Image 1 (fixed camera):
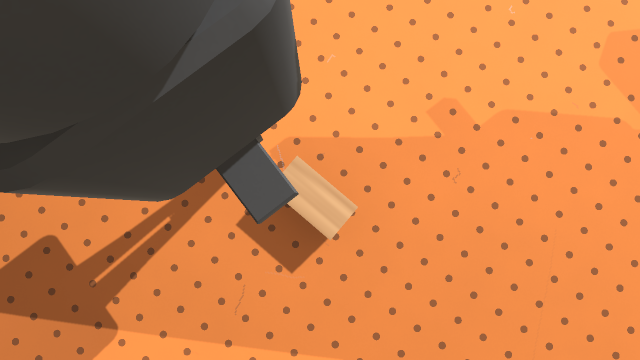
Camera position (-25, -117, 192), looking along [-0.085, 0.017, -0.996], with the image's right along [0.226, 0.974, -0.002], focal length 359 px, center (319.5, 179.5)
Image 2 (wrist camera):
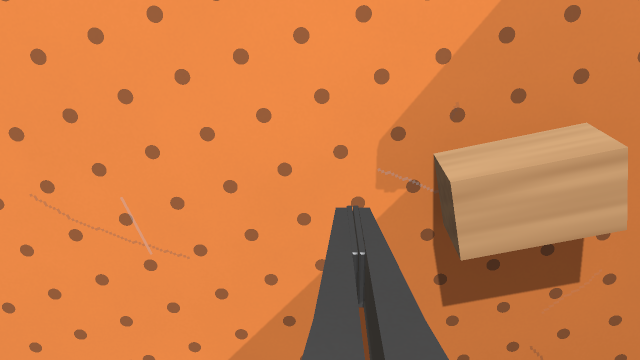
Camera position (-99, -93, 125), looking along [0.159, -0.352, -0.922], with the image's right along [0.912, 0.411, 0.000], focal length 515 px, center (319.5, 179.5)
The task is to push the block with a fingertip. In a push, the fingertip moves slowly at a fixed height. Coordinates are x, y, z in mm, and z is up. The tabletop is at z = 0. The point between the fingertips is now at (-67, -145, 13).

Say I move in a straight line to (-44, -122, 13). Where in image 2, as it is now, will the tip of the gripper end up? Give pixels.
(479, 187)

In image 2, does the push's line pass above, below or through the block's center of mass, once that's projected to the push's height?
Above it

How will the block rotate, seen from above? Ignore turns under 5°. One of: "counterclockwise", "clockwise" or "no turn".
clockwise
